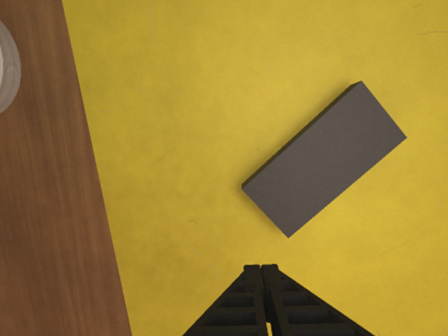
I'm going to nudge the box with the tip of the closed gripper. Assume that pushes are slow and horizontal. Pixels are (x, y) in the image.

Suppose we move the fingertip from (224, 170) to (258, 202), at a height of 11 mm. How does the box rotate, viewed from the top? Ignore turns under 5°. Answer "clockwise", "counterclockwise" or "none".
counterclockwise
